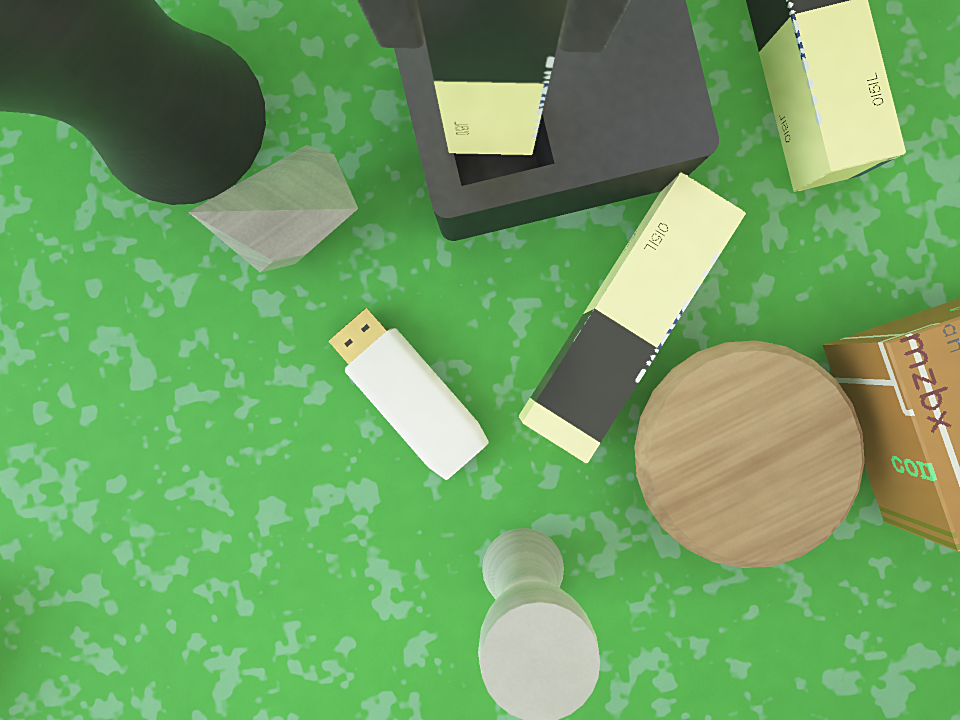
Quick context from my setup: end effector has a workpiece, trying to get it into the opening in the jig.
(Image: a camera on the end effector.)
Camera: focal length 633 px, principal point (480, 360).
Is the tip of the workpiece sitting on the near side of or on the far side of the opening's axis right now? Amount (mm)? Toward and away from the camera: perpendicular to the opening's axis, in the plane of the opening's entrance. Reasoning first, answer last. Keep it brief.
Tip at (491, 112), opening at (496, 128)
Gap along the axis ≈ 3.6 mm
Pushed straight in, it lands at (491, 118)
Its miss has a component of 9.9 px to the far side
Scale that way ≈ 4.14 px/mm
Offset = 9.9 / 4.14 = 2.4 mm
Answer: far side, 2.4 mm
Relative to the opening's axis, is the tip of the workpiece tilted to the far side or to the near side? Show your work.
Tip at (491, 112)
30 mm back along its center line: (492, 54)
If it were straight, that would be at (493, 49)
The difference has a component of 5.2 px to the near side
At about 5.3 px/mm, that's 5.2 / 5.3 = 1.0 mm
Its top leans asin(1.0 / 30) = 2° that way, so its tip points to the far side
Answer: far side
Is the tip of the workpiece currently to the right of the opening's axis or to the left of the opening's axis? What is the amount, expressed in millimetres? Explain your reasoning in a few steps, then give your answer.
Tip at (491, 112), opening at (496, 128)
Gap along the axis ≈ 3.6 mm
Pushed straight in, it lands at (491, 118)
Its miss has a component of 5.8 px left
Scale that way ≈ 4.14 px/mm
Offset = 5.8 / 4.14 = 1.4 mm
Answer: left, 1.4 mm
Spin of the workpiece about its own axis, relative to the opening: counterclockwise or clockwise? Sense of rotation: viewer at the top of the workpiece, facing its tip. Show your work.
Across its tip, its midline runs from (450, 111) to (533, 113)
Matched to the opening, that would run from (451, 122) to (531, 102)
So it's rolled about 15° clockwise
Answer: clockwise
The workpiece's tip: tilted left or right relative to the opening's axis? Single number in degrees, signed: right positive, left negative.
0
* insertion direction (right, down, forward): [0.01, 0.00, 1.00]
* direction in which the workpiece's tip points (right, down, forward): [0.01, -0.03, 1.00]
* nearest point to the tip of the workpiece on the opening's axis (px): (497, 122)
